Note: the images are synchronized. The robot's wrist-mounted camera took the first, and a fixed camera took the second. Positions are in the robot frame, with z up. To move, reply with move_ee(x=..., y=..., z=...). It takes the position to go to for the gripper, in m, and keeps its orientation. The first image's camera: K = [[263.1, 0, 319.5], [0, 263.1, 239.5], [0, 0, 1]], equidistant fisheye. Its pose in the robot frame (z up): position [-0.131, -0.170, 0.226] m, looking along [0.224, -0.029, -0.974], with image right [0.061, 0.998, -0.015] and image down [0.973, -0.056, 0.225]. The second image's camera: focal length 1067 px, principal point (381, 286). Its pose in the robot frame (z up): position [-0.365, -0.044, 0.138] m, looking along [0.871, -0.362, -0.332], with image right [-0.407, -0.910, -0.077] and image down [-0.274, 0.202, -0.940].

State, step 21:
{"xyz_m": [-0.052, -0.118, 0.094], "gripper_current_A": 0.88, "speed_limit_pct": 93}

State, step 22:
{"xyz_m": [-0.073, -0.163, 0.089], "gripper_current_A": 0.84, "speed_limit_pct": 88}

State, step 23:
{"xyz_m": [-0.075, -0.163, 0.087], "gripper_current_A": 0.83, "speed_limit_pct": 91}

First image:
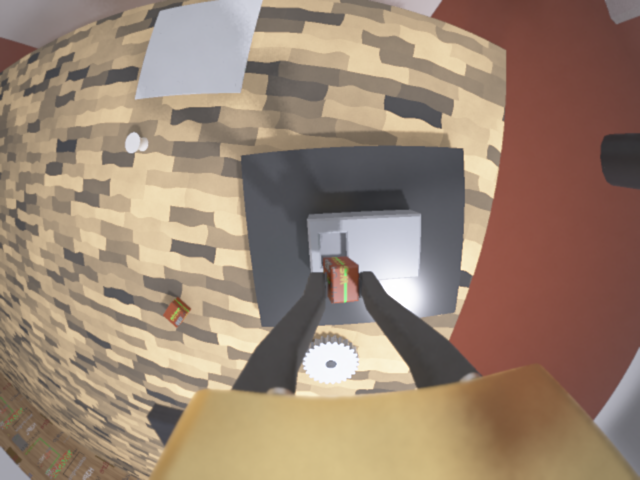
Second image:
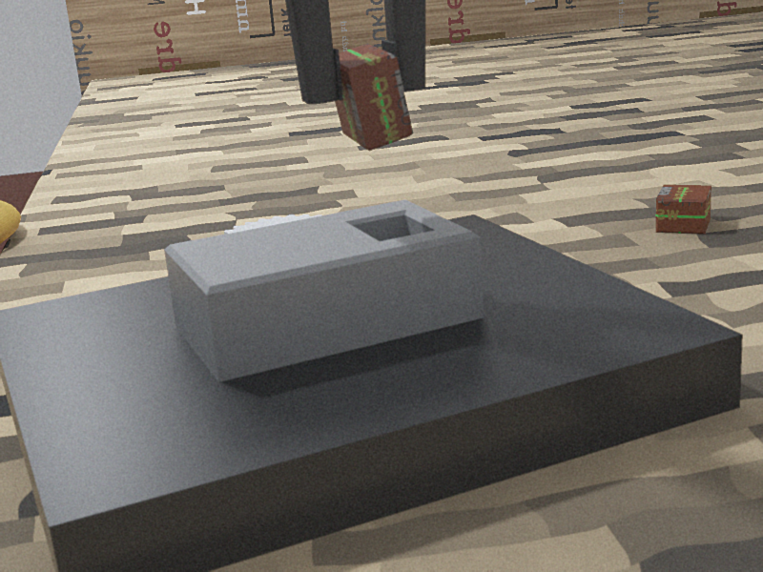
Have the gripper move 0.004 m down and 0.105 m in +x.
move_ee(x=0.030, y=-0.163, z=0.083)
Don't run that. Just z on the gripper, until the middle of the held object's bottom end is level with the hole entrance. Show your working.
Now at [-0.075, -0.163, 0.087]
Move by [0.000, 0.000, -0.026]
x: -0.075 + 0.000 = -0.075
y: -0.163 + 0.000 = -0.163
z: 0.087 - 0.026 = 0.061
=> move_ee(x=-0.075, y=-0.163, z=0.061)
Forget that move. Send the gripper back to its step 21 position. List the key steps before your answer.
Now at [-0.075, -0.163, 0.087]
Move by [0.023, 0.045, 0.007]
x: -0.075 + 0.023 = -0.052
y: -0.163 + 0.045 = -0.118
z: 0.087 + 0.007 = 0.094
=> move_ee(x=-0.052, y=-0.118, z=0.094)
